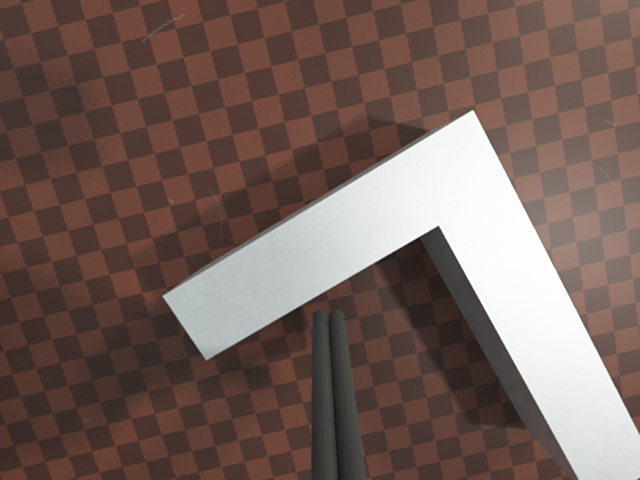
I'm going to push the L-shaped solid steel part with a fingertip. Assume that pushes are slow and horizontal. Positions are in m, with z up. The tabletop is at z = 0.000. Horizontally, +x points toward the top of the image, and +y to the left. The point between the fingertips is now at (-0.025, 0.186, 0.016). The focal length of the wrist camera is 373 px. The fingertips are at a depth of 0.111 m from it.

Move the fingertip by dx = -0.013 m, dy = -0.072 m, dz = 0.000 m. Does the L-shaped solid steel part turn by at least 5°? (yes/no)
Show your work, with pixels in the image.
The push goes from (327, 341) to (562, 379).
In the image, it goes mostly right.
The center of mass is at (429, 283).
The push's line passes below the center of mass.
Pushing right, below the center of mass, turns it counterclockwise.
Answer: yes
